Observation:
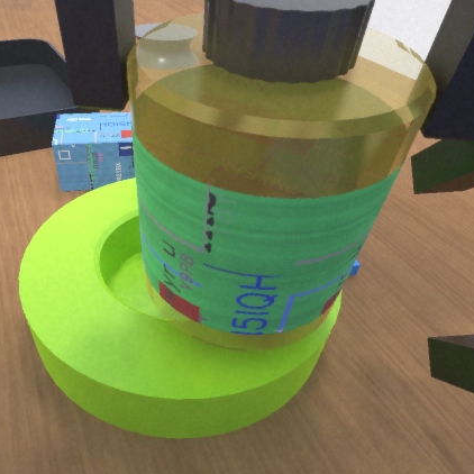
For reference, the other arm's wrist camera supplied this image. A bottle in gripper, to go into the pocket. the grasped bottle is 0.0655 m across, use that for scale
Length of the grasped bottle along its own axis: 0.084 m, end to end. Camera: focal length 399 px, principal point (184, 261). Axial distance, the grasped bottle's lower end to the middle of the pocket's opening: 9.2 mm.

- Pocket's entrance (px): (183, 251)
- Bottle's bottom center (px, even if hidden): (238, 271)
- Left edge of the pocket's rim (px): (101, 243)
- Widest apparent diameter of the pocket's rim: 168 px
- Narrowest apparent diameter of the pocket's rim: 112 px
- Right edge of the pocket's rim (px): (266, 260)
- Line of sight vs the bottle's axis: 42°
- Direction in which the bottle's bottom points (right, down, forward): [-0.02, 0.68, 0.73]
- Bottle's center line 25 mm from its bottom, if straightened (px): (248, 212)
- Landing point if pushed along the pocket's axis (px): (235, 289)

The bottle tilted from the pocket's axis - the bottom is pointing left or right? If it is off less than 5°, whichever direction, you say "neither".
neither

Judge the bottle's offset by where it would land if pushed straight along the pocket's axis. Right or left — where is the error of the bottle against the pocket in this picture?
Right

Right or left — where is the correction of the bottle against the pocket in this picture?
Left

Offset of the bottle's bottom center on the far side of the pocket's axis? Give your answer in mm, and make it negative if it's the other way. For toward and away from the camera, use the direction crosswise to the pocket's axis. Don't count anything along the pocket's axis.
-17.5

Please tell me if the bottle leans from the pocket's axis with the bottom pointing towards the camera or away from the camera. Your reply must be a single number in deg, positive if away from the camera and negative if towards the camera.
4

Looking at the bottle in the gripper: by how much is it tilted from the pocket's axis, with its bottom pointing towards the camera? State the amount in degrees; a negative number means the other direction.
-4
